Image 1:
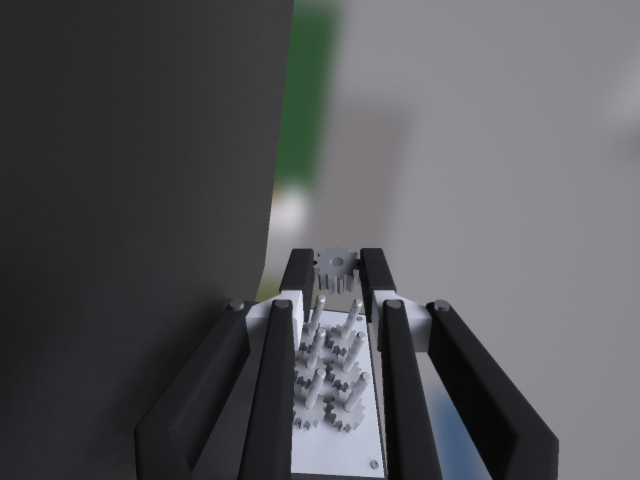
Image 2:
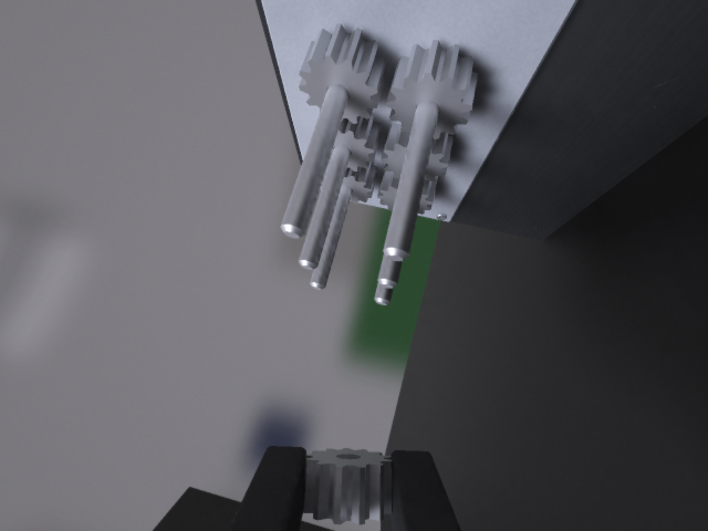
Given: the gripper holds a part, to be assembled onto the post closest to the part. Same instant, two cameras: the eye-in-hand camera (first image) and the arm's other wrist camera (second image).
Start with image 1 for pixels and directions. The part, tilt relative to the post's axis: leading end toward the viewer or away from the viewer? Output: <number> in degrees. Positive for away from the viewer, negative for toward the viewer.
3
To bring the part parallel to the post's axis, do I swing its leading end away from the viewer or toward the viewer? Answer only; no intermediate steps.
Toward
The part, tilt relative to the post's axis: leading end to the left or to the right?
Right
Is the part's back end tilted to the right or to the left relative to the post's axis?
Left
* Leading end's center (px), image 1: (337, 277)
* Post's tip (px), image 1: (321, 330)
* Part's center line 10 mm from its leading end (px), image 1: (336, 262)
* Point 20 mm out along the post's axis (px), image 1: (327, 310)
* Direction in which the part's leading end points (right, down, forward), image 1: [0.04, 0.75, 0.66]
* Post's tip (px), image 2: (386, 286)
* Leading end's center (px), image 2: (348, 456)
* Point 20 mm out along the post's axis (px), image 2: (371, 354)
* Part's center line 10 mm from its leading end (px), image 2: (347, 502)
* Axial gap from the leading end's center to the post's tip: 46 mm
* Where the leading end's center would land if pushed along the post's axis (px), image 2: (386, 286)
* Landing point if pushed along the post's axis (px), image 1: (321, 329)
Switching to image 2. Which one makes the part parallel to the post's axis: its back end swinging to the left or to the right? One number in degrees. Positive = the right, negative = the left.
-12
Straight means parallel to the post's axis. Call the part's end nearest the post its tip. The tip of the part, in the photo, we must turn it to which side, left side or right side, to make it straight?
right
